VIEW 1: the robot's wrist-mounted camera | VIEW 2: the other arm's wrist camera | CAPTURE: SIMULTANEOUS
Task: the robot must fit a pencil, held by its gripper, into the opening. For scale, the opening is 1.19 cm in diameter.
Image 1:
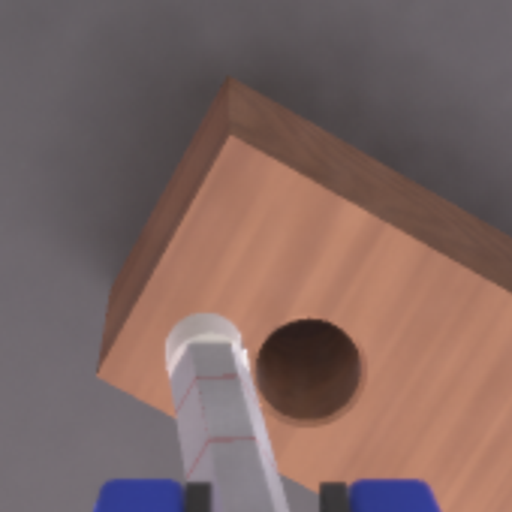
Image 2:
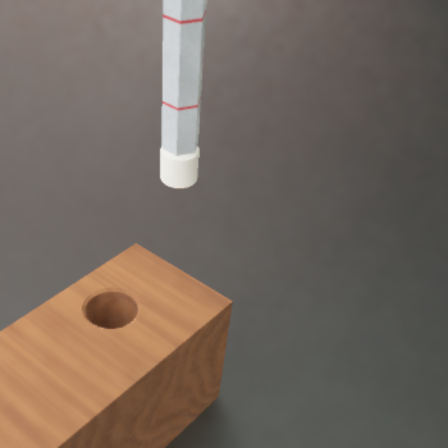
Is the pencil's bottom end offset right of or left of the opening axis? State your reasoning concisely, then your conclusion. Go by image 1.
Leading end at (203, 347), opening at (308, 371)
Gap along the axis ≈ 28.3 mm
Pushed straight in, it lands at (204, 269)
Its miss has a component of 96.3 px left
Scale that way ≈ 9.06 px/mm
Offset = 96.3 / 9.06 = 10.6 mm
=> left
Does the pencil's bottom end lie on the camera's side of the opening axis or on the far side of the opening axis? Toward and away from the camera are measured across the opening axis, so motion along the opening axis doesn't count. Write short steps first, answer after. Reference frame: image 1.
Image 1: leading end at (203, 347), opening at (308, 371)
Image 2: leading end at (178, 180), opening at (111, 307)
Let g be the gap along the axis, d the offset away from image 1's camera, and s the offset to the right in image 1
s ≈ -10.6 mm
In image 1 it looks -3.8 mm out along the axis: 0.31 g + 0.95 d + 0.07 s = -3.8
In image 2 it looks 25.4 mm out along the axis: 0.71 g + 0.16 d - 0.68 s = 25.4
Solving: g = 28.4 mm, d = -12.5 mm
=> camera's side
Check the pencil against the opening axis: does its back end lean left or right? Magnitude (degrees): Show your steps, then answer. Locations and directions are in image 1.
Leading end at (203, 347)
30 mm back along its center line: (228, 458)
If it were straight, that would be at (202, 457)
The difference has a component of 25.8 px right
At about 12.1 px/mm, that's 25.8 / 12.1 = 2.1 mm
Its back end leans asin(2.1 / 30) = 4° that way, so its leading end points left
=> 4 deg right
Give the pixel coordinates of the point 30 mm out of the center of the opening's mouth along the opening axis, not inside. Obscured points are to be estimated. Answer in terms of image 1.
(322, 467)
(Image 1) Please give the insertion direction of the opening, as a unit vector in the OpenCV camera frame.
[0.00, -0.44, 0.90]
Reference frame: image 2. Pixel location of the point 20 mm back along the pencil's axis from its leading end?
(182, 91)
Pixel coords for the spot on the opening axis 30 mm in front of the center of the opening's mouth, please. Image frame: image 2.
(107, 196)
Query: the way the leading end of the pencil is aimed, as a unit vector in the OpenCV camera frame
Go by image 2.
[-0.01, 0.69, 0.72]
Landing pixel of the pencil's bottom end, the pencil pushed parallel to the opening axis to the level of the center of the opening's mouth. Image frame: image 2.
(173, 282)
